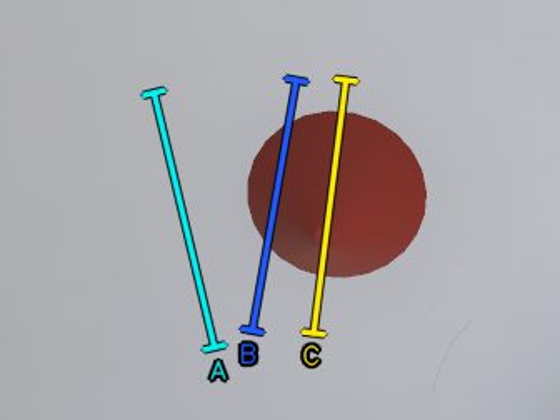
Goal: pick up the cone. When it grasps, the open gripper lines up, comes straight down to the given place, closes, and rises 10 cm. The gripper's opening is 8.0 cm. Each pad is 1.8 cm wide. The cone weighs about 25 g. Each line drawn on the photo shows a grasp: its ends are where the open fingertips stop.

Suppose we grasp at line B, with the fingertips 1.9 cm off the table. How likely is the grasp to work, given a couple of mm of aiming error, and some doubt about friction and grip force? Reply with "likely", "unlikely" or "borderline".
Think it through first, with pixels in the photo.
Open fingertips: (252, 330) and (296, 80)
Way in: clear.
The fingers overlap it by 0.6 cm from their tips.
They meet a corner or a slope.
That's too steep for friction to hold.
Answer: unlikely
